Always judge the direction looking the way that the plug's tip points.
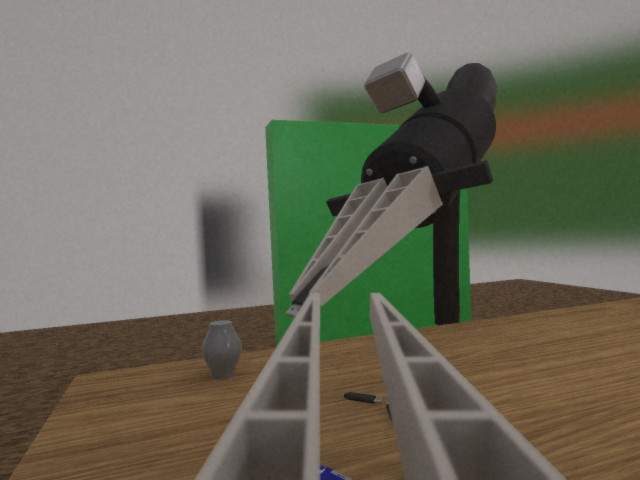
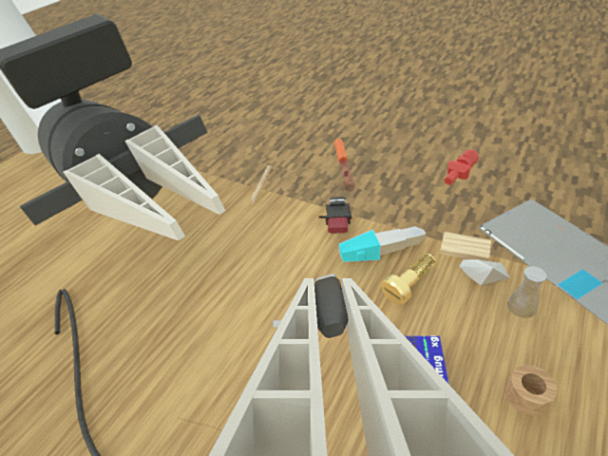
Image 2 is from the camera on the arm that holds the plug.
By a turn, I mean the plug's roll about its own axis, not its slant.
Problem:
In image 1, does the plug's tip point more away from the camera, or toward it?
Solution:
Toward
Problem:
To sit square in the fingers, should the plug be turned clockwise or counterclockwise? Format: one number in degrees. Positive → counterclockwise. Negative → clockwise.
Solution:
-17
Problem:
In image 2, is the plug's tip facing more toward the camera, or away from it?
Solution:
Away
